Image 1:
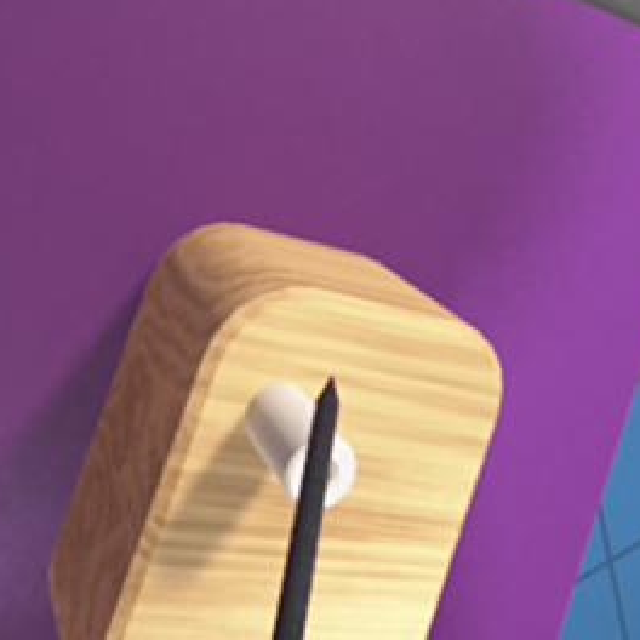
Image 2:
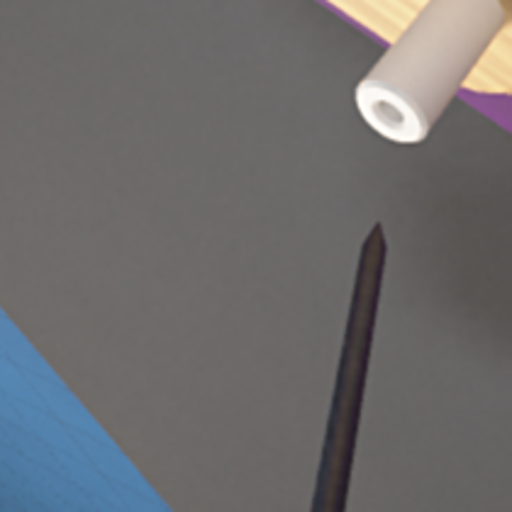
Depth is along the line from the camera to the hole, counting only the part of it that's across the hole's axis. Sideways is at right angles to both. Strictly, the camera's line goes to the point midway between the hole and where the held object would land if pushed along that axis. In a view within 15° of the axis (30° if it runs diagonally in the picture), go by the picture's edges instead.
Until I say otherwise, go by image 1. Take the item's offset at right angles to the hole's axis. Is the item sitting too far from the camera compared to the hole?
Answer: No

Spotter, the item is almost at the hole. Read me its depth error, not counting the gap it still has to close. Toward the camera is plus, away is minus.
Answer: +8.3 mm

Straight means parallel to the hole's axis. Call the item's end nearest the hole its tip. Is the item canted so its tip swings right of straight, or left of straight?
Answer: Right
